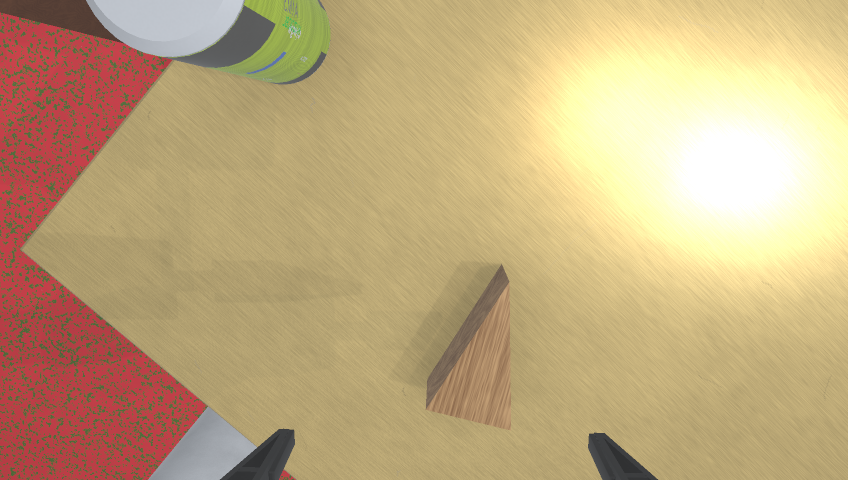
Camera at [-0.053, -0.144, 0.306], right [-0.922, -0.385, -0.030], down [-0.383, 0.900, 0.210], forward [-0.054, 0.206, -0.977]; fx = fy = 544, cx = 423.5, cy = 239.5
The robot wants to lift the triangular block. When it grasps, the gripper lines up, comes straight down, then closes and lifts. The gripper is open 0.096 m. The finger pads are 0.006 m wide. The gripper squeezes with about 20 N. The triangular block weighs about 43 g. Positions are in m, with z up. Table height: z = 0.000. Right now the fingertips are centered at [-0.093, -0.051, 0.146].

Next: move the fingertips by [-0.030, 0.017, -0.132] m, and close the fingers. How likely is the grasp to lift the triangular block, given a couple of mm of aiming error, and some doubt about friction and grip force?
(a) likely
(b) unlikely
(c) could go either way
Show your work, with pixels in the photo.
Open fingertips: [393, 351] and [560, 352]
Their height above the table: 0.014 m
Way in: clear.
The fingers overlap it by 0.023 m from their tips.
Width at the pads: 0.032 m
Once gripped, the pads press on it about 15° from head-on.
Weight: about 43 g
Center of mass: [479, 361], 0.004 m horizontally from the middle of where it's gripped
The pads can hold that.
Answer: a

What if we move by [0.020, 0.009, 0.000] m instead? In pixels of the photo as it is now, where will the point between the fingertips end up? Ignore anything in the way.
[373, 439]

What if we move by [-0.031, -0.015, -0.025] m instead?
[534, 396]

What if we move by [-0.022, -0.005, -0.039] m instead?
[496, 392]

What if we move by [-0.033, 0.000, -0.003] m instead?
[531, 469]
